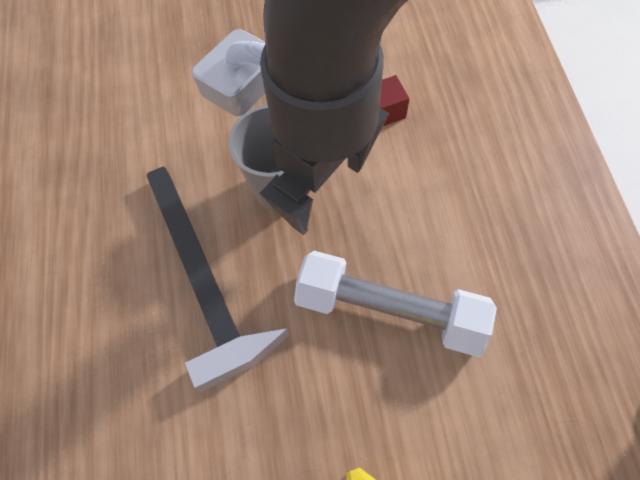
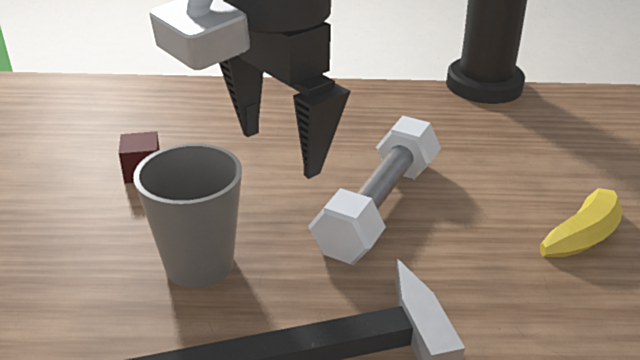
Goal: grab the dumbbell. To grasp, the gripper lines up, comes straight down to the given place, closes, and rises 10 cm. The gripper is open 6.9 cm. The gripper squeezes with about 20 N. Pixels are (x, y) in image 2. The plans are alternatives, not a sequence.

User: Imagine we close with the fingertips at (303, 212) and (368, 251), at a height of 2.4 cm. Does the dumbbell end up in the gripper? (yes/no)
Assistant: no

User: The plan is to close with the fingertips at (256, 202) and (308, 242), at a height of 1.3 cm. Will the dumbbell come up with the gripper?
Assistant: No.
